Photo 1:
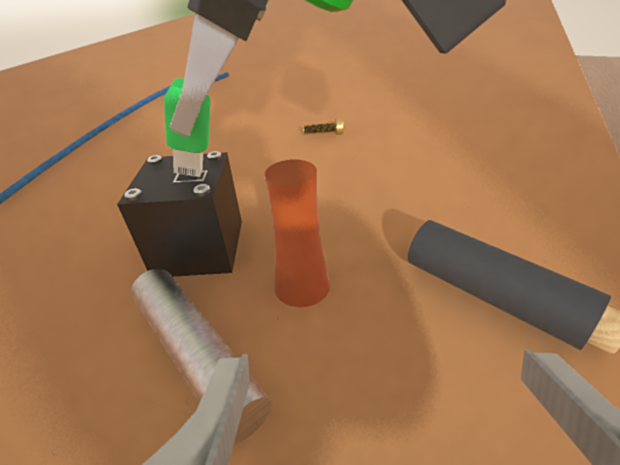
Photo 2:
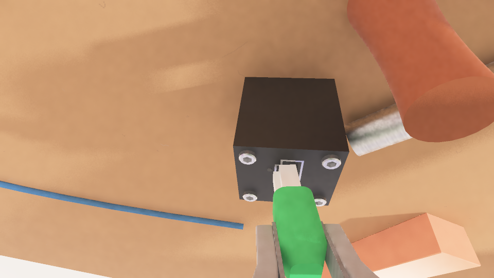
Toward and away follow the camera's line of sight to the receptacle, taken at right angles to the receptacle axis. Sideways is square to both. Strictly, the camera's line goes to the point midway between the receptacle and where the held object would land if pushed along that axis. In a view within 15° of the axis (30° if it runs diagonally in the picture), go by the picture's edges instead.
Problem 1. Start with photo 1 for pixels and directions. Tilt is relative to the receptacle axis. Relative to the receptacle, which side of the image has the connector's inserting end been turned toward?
Left

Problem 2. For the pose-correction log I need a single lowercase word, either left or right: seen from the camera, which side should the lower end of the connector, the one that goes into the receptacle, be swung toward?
right

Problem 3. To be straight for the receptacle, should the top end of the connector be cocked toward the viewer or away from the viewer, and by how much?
Away from the viewer, 11°

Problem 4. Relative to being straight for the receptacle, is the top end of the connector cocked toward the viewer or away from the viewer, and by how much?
Toward the viewer, 11°

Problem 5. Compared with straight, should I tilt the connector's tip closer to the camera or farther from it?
Closer to the camera.

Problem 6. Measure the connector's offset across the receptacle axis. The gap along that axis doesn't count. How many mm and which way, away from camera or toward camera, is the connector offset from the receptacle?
2 mm away from the camera.

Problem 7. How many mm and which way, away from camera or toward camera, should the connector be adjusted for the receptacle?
2 mm toward the camera.
